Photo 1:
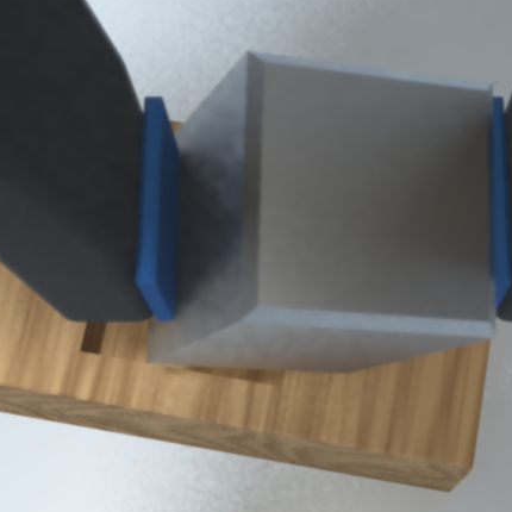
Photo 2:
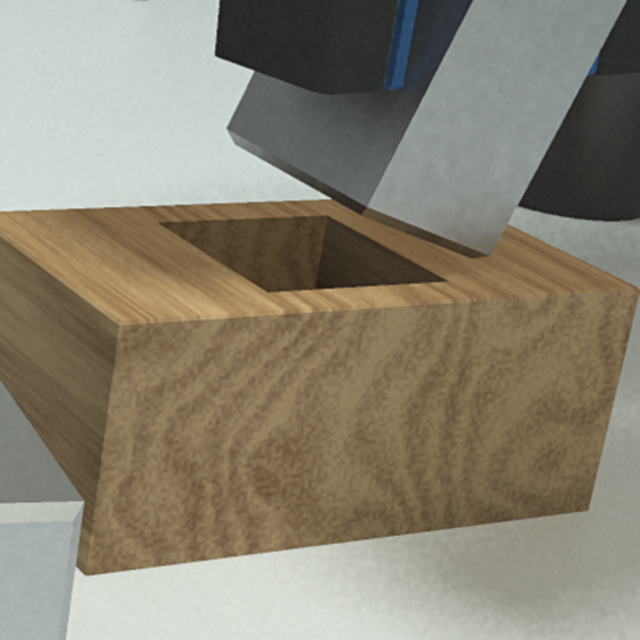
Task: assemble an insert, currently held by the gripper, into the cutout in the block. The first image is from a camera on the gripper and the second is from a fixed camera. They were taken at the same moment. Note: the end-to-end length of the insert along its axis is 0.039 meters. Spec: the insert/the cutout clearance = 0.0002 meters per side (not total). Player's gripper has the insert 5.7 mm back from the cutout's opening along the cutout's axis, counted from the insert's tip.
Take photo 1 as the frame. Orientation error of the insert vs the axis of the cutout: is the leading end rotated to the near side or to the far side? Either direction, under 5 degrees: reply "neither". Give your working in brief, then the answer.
Leading end at (249, 266)
30 mm back along its center line: (341, 214)
If it were straight, that would be at (231, 180)
The difference has a component of 56.0 px to the near side
At about 10.29 px/mm, that's 56.0 / 10.29 = 5.4 mm
Its rear end leans asin(5.4 / 30) = 10° that way, so its leading end points to the far side
So: far side
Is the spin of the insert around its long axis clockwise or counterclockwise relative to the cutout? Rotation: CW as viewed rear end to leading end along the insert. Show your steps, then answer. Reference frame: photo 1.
Across its leading end, its midline runs from (247, 358) to (252, 177)
Matched to the cutout, that would run from (231, 356) to (267, 180)
So it's rolled about 10° counterclockwise
So: counterclockwise
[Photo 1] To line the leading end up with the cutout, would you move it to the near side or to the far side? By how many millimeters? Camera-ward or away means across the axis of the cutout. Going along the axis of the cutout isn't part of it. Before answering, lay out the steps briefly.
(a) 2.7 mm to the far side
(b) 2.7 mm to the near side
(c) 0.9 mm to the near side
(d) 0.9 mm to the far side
Photo 1: leading end at (249, 266), cutout at (201, 271)
Photo 2: leading end at (353, 201), cutout at (299, 251)
Let g be the gap along the axis, d the offset away from photo 1's camera, and s the offset to the right in photo 1
s ≈ 5.6 mm
In photo 1 it looks -1.4 mm out along the axis: 0.28 g + 0.96 d - 0.06 s = -1.4
In photo 2 it looks 6.5 mm out along the axis: 0.96 g + 0.13 d + 0.26 s = 6.5
Solving: g = 5.6 mm, d = -2.7 mm
So: a
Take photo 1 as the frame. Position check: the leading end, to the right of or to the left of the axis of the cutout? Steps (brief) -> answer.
Leading end at (249, 266), cutout at (201, 271)
Gap along the axis ≈ 5.7 mm
Pushed straight in, it lands at (252, 279)
Its miss has a component of 47.2 px right
Scale that way ≈ 8.45 px/mm
Offset = 47.2 / 8.45 = 5.6 mm
So: right
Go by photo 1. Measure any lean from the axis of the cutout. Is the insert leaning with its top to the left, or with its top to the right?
Top to the right
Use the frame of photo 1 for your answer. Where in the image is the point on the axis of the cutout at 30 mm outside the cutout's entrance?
(172, 189)
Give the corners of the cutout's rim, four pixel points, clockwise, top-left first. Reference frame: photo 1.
(124, 161), (317, 193), (281, 386), (79, 351)
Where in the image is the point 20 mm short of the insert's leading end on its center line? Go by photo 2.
(435, 40)
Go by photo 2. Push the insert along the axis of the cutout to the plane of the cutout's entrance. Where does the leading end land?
(344, 248)
